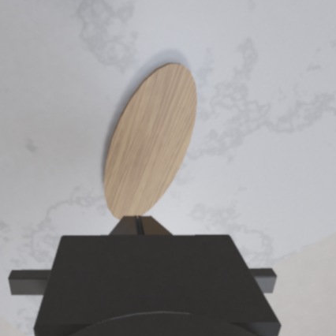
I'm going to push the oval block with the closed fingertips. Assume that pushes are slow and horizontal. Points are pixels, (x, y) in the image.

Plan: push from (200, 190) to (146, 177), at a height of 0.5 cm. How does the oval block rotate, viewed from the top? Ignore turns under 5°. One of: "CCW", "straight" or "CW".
CW
